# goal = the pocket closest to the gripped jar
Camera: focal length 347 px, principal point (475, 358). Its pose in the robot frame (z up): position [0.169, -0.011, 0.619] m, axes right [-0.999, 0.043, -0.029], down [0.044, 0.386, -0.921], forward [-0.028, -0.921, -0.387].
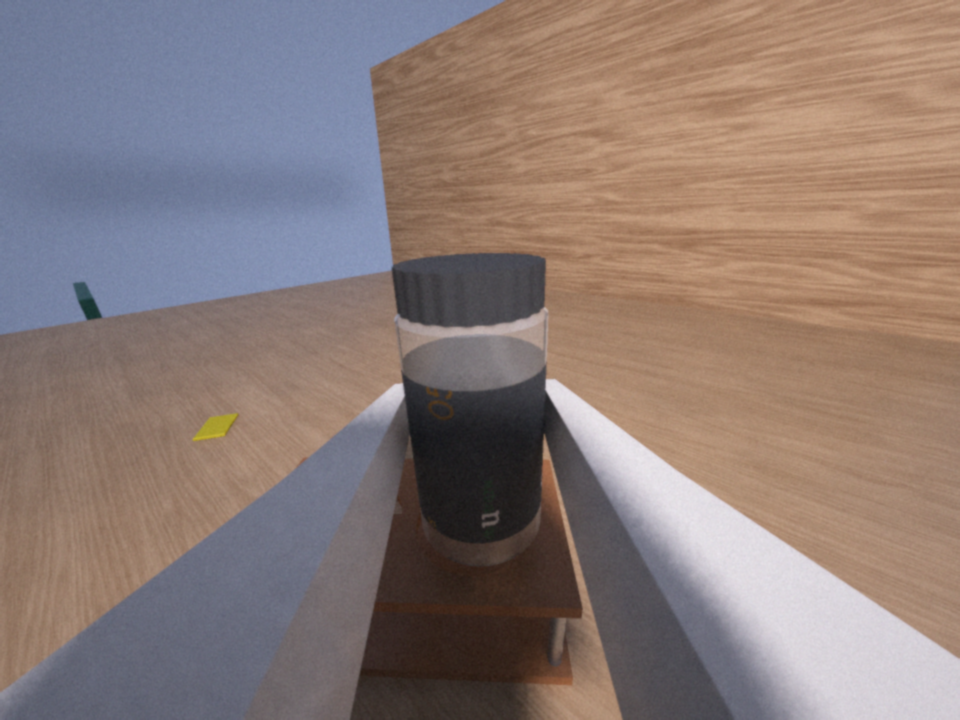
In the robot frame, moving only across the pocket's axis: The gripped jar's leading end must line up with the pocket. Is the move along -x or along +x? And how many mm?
3 mm +x

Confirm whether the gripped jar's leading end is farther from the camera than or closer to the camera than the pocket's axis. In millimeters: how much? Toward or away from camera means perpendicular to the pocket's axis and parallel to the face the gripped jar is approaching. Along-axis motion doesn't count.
5 mm closer

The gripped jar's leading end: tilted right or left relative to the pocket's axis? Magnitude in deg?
1 degree right

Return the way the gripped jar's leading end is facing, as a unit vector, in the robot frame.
[-0.01, 0.01, -1.00]

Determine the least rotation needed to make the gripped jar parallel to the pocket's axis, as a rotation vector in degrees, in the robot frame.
[0, -1, 0]

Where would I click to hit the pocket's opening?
(472, 521)

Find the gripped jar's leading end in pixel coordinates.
(481, 515)

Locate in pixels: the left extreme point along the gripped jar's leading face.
(428, 518)

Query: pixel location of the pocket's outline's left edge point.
(416, 524)

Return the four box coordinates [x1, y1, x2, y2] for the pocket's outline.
[416, 481, 529, 575]

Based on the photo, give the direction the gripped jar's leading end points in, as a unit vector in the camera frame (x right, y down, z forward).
[0.04, 0.92, 0.38]

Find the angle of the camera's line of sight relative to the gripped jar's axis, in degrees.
43

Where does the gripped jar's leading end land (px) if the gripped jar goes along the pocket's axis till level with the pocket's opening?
(481, 532)
